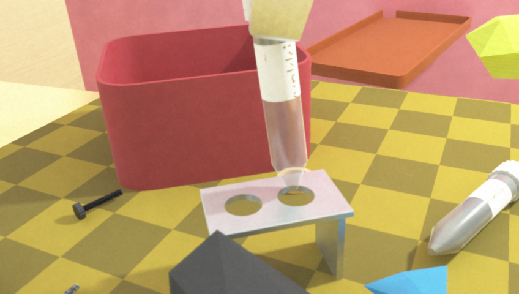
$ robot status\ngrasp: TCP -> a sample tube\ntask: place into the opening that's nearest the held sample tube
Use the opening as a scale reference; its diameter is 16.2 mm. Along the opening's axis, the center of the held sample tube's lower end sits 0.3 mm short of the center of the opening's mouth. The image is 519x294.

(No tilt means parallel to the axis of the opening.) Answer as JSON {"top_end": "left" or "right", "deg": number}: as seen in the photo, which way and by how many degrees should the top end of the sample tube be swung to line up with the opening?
{"top_end": "right", "deg": 6}

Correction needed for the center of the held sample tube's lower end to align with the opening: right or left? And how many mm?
1.2 mm right

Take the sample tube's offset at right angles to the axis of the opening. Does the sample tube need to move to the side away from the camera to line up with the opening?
No
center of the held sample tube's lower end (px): (293, 188)
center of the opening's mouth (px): (295, 195)
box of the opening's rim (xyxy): [277, 185, 314, 206]
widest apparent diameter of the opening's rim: 37 px
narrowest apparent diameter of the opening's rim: 21 px
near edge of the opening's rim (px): (296, 206)
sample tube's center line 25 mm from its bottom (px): (286, 137)
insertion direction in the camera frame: [0.04, 0.88, 0.47]
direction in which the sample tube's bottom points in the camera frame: [0.14, 0.89, 0.44]
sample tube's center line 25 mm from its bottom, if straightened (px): (292, 138)
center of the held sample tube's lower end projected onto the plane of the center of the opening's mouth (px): (293, 189)
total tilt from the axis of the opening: 6°
